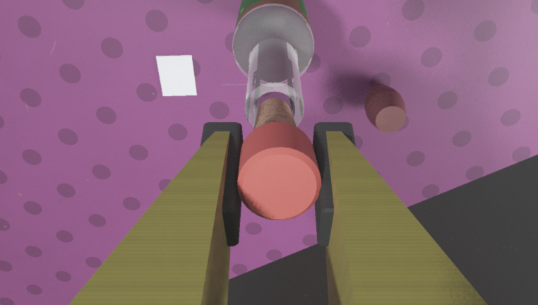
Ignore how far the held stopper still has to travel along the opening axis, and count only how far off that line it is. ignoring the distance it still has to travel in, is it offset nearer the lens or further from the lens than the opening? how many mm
nearer the lens, 2.6 mm
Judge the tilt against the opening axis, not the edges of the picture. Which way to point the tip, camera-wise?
Toward the camera.
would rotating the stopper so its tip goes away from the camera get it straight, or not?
no
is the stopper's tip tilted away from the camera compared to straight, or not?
yes
